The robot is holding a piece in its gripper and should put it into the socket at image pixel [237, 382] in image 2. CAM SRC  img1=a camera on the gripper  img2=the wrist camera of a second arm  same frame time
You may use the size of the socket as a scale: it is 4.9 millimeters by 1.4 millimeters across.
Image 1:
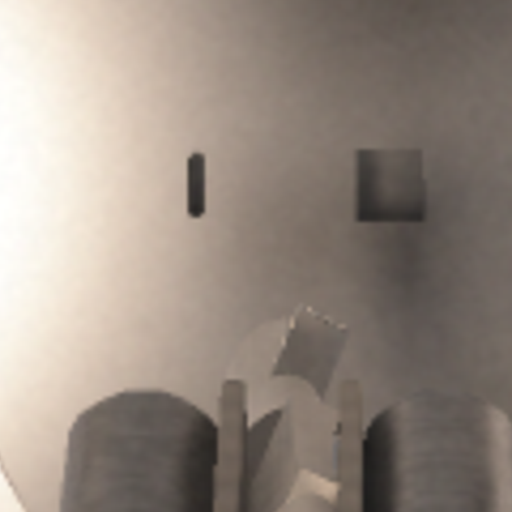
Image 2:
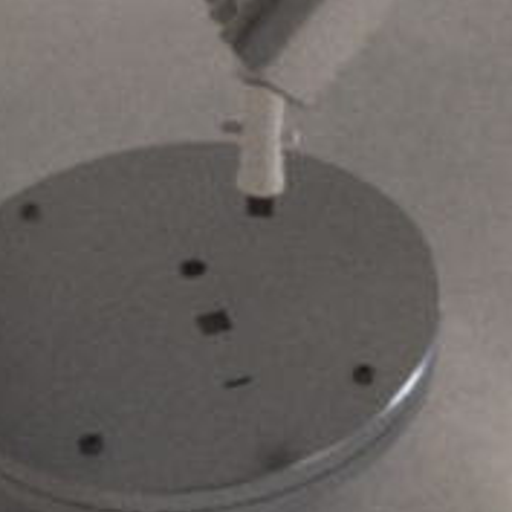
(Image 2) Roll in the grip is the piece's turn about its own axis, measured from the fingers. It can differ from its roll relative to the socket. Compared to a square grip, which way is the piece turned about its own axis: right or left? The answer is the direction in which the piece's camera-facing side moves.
left
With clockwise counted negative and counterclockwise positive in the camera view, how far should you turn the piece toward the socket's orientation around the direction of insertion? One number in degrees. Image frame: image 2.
+24°
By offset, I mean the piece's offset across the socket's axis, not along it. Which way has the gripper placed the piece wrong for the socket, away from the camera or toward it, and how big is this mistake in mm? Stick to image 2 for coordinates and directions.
Away from the camera, 8.9 mm.
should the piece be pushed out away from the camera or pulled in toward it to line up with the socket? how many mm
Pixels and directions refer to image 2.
pulled in toward the camera, 8.9 mm
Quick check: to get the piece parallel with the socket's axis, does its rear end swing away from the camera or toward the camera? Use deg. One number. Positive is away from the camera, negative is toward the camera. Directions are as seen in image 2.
-5
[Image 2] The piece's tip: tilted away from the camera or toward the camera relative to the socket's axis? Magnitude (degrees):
toward, 5°
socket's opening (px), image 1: (196, 185)
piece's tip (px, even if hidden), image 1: (274, 353)
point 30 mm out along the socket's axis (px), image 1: (164, 233)
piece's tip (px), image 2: (260, 215)
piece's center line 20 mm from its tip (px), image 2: (262, 103)
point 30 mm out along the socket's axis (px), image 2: (224, 246)
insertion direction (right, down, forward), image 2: [-0.01, 0.74, 0.68]
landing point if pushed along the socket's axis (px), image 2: (268, 342)
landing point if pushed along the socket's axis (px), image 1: (288, 289)
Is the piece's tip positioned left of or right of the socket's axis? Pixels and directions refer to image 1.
right
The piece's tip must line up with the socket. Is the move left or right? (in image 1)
left
